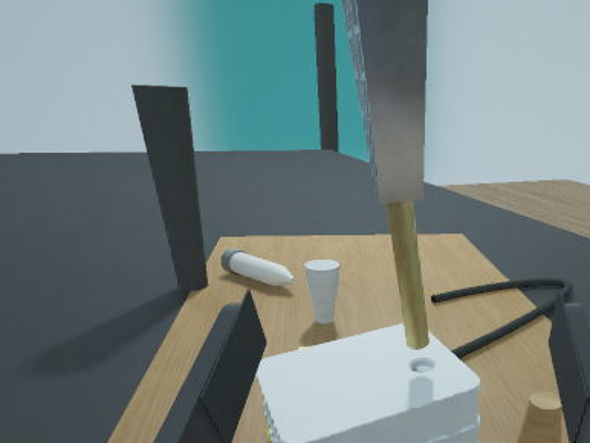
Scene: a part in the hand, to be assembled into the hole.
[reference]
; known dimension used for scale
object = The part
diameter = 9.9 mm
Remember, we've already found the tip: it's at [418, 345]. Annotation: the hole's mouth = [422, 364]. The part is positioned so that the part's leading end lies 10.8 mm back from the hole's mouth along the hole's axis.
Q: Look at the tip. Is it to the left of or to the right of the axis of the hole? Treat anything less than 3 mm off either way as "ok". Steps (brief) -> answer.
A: Tip at [418, 345], hole at [422, 364]
Gap along the axis ≈ 10.8 mm
Pushed straight in, it lands at [419, 366]
Its miss has a component of 2.8 px to the left
Scale that way ≈ 2.28 px/mm
Offset = 2.8 / 2.28 = 1.2 mm
So: ok
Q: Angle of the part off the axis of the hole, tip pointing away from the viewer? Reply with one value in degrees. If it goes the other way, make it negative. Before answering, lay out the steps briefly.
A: Tip at [418, 345]
50 mm back along its center line: [403, 230]
If it were straight, that would be at [411, 231]
The difference has a component of 1.1 px away from the viewer
At about 0.75 px/mm, that's 1.1 / 0.75 = 1.5 mm
Its tail end leans asin(1.5 / 50) = 2° that way, so its tip points toward the viewer
So: -2
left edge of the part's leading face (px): [409, 346]
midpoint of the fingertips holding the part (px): [398, 196]
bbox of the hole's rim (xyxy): [410, 358, 434, 371]
